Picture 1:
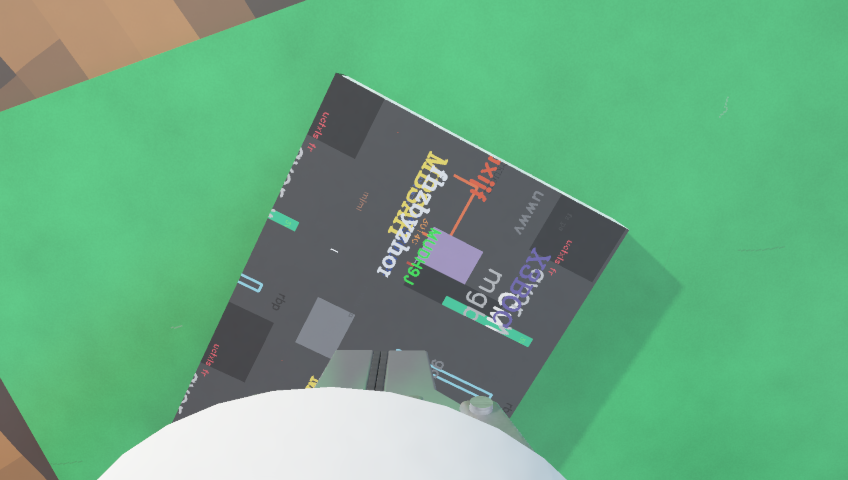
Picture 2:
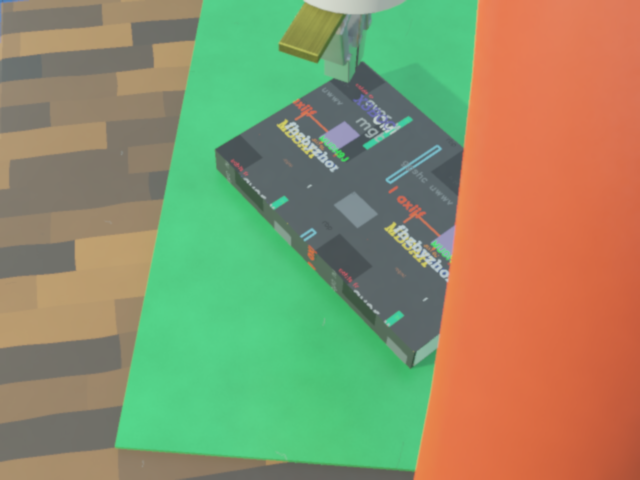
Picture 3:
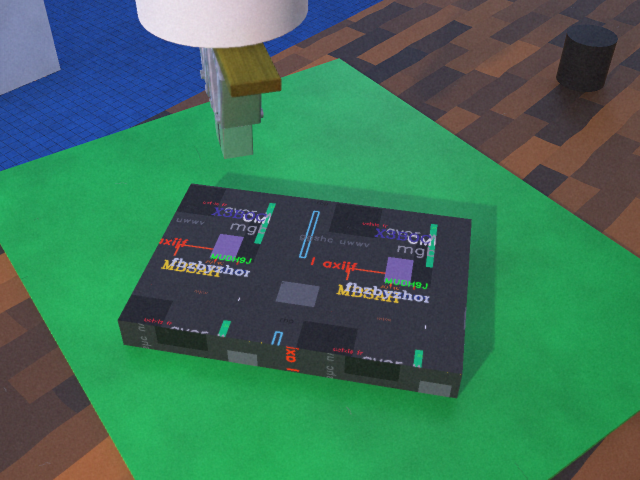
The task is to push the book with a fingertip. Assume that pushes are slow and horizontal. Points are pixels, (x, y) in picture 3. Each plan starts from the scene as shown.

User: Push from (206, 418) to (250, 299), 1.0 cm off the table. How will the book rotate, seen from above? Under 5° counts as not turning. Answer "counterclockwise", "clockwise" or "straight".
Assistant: clockwise

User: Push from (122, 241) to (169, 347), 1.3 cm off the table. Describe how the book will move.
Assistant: It slides, and turns counterclockwise by about 25° (seen from above).

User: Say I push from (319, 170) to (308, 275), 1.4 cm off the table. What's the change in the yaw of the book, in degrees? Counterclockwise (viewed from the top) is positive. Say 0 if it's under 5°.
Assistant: 0

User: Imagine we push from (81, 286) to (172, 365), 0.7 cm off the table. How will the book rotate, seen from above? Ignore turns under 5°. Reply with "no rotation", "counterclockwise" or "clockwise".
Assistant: counterclockwise

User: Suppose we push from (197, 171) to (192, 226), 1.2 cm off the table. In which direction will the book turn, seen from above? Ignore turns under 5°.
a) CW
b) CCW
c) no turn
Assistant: b

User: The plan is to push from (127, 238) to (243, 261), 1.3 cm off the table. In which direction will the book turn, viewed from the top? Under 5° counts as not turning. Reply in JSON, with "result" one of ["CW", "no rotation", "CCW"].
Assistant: {"result": "no rotation"}

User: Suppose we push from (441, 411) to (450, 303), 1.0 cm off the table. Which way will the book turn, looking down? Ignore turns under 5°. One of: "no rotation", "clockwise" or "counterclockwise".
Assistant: counterclockwise

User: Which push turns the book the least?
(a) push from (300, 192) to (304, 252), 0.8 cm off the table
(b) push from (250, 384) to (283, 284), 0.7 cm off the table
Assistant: (a)
